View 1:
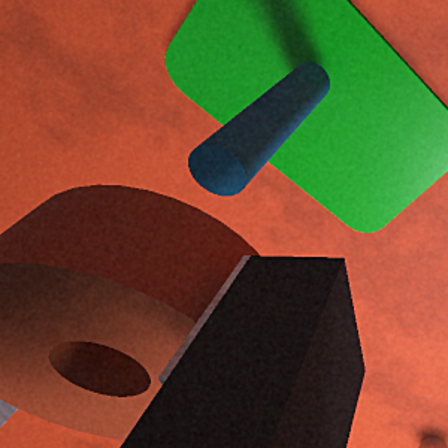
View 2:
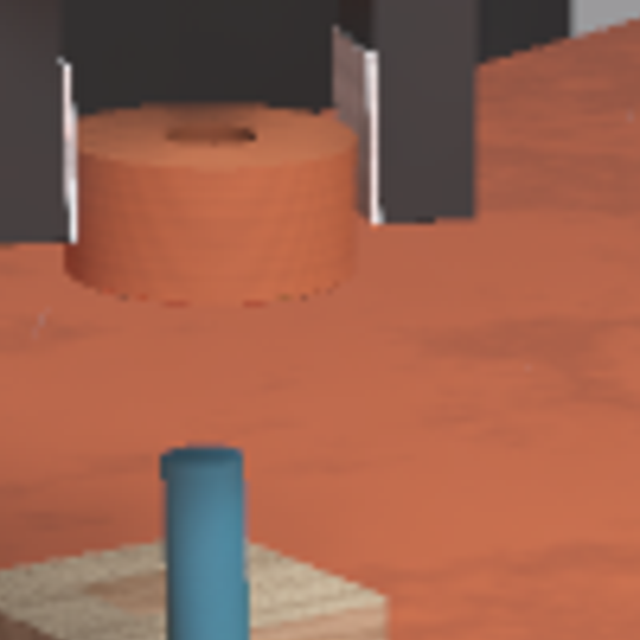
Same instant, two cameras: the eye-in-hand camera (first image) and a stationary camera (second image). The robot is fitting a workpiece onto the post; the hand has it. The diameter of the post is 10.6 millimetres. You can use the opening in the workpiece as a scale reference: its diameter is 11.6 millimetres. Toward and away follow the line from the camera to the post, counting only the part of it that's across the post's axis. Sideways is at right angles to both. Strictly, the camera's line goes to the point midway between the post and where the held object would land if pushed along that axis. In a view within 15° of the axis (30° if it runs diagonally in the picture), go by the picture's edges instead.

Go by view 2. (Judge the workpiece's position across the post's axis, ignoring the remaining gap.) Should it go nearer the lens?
No

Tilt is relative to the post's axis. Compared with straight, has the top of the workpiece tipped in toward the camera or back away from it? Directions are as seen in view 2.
It has tipped 3 degrees in toward the camera.

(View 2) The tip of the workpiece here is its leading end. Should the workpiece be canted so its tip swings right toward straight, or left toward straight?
Right

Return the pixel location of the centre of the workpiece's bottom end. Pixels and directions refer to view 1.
(164, 285)

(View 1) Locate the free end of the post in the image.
(217, 171)

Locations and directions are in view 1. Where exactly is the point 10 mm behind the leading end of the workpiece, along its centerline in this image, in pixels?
(129, 332)

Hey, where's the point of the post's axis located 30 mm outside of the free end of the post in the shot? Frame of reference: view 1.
(121, 262)

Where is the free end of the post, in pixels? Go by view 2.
(202, 454)

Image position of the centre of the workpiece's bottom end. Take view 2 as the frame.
(210, 268)

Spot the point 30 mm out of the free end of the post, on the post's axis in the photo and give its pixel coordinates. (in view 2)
(194, 222)

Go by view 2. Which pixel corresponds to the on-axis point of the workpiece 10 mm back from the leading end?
(210, 189)

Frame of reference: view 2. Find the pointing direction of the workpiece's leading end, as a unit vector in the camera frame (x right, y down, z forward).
[-0.03, 0.93, 0.35]

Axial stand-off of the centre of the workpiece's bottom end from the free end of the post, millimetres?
25.6 mm

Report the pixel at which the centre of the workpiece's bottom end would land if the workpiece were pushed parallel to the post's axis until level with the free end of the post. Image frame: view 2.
(217, 468)

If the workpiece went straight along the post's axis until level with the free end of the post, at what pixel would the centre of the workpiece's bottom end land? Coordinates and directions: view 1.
(232, 207)

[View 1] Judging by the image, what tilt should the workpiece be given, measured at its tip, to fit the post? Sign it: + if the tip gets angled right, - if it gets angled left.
3°
